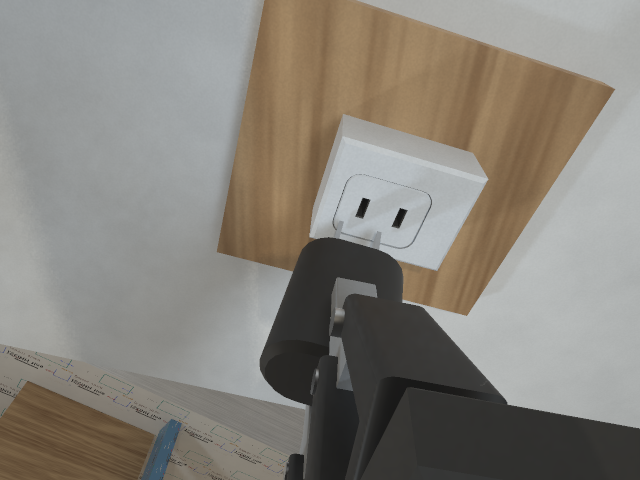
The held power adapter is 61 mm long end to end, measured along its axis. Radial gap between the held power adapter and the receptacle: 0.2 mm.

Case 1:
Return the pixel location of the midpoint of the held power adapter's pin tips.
(358, 233)
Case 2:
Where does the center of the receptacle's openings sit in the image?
(381, 213)
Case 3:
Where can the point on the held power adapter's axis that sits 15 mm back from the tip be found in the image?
(352, 260)
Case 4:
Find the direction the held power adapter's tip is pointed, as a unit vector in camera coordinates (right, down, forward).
[0.19, -0.56, 0.81]
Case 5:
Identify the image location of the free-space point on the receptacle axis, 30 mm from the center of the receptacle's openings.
(388, 269)
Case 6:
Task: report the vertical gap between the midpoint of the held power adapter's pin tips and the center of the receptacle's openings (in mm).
2.7
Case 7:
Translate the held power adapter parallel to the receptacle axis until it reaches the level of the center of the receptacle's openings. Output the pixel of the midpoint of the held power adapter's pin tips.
(358, 228)
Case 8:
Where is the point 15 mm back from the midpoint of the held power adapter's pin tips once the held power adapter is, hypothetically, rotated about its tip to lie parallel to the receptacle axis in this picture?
(359, 260)
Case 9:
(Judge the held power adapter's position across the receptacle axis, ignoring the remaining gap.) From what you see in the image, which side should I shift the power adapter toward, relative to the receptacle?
The right
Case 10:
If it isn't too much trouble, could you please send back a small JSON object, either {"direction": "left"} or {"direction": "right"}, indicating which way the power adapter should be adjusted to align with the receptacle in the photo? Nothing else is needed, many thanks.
{"direction": "right"}
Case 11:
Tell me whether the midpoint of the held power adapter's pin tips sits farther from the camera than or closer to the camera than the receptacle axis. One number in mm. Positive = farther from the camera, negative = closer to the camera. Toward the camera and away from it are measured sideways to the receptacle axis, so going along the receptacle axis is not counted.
5.2
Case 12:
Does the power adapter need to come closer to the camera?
Yes.
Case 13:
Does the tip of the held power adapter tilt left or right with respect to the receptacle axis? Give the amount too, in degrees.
7.9° right
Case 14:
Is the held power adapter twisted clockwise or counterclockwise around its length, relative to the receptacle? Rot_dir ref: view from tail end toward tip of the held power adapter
Counterclockwise
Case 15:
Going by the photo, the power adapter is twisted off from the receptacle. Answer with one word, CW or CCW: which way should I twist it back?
CW
